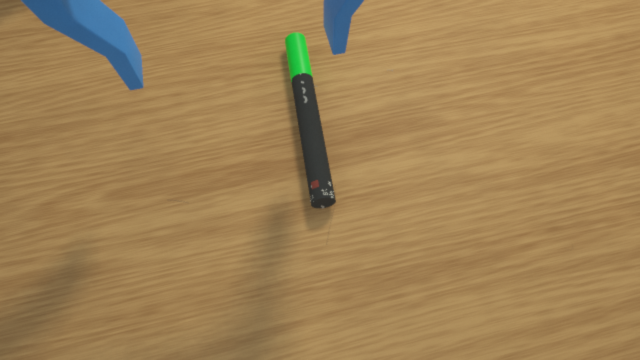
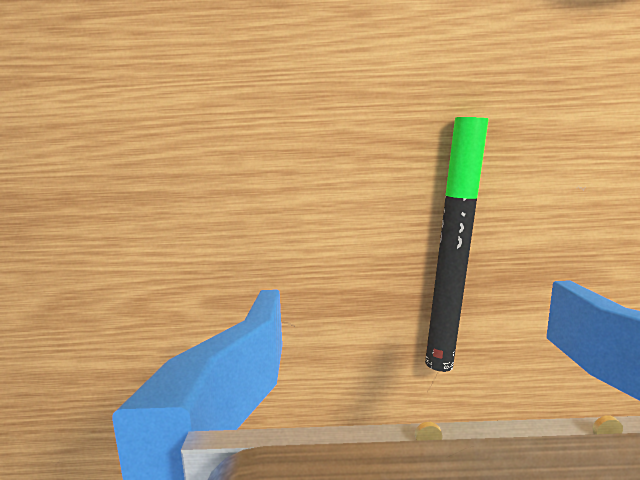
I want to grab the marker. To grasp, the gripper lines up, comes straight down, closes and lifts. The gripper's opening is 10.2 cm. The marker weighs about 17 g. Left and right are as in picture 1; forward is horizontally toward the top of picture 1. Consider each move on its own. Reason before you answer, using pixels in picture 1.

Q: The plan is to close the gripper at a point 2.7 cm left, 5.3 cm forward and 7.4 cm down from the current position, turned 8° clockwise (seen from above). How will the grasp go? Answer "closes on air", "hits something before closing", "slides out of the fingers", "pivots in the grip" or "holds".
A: Open fingertips: (153, 74) and (290, 65)
Their height above the table: 0.7 cm
Way in: a finger hits the marker at (296, 44).
Answer: hits something before closing

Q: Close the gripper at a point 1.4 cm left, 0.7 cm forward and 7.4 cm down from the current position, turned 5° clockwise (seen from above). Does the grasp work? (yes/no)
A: Open fingertips: (161, 130) and (306, 113)
Their height above the table: 0.6 cm
Way in: a finger hits the marker at (309, 119).
Answer: no
